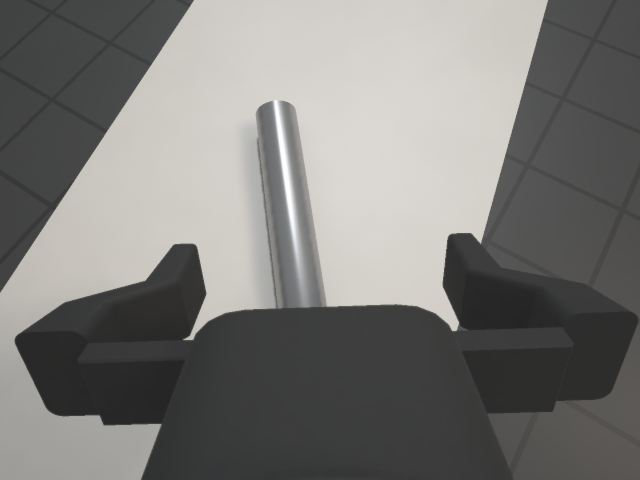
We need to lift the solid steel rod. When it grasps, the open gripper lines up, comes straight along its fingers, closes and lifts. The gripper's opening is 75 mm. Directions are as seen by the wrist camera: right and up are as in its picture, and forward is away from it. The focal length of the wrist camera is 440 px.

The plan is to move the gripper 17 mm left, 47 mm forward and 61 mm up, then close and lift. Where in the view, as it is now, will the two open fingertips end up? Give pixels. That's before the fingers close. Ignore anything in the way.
(191, 117) and (371, 109)

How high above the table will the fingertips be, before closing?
55 mm

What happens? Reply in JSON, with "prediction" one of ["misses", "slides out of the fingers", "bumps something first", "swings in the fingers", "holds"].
{"prediction": "misses"}
